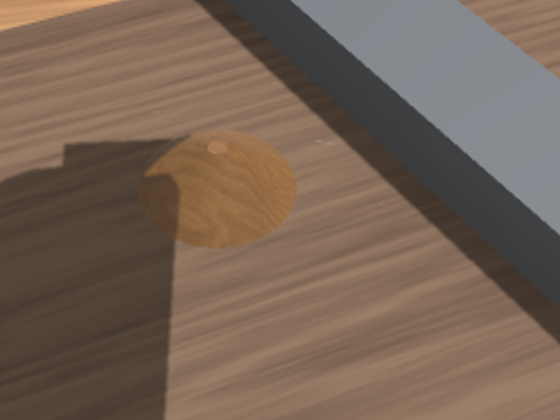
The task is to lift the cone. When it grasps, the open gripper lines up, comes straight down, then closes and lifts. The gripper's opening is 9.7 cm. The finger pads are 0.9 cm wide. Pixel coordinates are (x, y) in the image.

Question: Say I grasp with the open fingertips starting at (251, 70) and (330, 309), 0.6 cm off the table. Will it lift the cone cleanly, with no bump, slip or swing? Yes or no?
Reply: No
